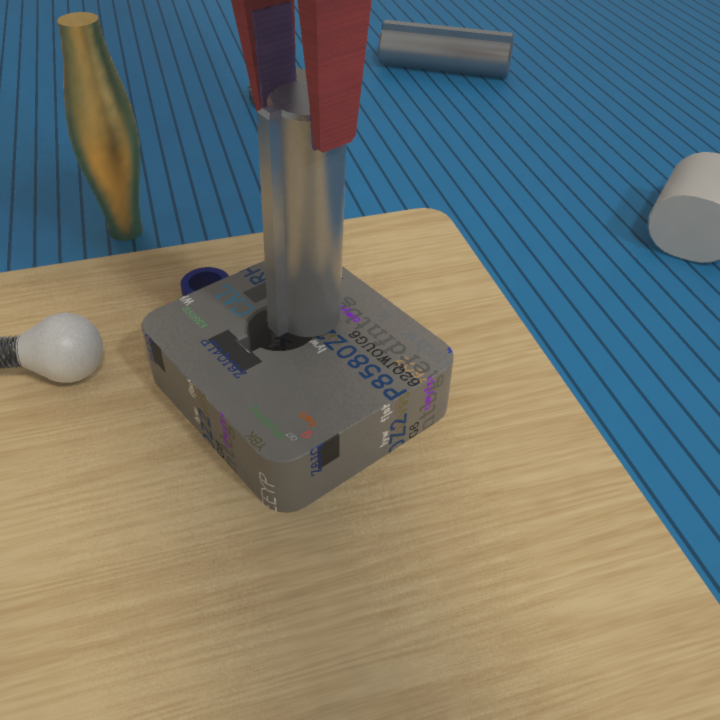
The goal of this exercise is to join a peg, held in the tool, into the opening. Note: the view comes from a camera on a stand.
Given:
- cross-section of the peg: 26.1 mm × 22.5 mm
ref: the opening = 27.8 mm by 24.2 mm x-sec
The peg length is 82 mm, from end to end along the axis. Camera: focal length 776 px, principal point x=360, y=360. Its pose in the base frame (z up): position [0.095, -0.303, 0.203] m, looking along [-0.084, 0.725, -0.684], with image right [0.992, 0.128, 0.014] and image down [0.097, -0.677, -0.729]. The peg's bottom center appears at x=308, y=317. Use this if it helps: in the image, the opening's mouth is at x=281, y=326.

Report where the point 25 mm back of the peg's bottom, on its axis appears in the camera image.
x=308, y=260
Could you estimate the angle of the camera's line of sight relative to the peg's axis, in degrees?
48
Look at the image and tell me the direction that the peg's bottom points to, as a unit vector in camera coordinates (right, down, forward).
[-0.04, 0.70, 0.71]
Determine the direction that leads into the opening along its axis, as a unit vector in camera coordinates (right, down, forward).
[-0.01, 0.73, 0.68]
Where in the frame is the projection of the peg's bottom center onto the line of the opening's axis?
x=280, y=322
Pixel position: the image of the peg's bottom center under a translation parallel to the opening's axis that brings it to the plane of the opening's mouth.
x=308, y=321
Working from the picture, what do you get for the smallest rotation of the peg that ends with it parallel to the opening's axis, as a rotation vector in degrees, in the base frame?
[-2, -2, 0]
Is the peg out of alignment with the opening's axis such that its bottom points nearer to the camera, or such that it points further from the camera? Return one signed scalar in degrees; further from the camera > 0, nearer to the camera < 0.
+2
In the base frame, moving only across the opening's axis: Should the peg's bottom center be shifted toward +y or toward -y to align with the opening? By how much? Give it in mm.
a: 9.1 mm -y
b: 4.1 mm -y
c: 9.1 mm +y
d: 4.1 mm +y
b
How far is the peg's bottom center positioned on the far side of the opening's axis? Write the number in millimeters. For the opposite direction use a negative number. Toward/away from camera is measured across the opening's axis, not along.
+2.0
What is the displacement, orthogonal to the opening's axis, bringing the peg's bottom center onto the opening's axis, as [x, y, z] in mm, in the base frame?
[-8.9, -4.1, 0.0]
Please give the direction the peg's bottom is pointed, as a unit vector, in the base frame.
[-0.03, 0.03, -1.00]
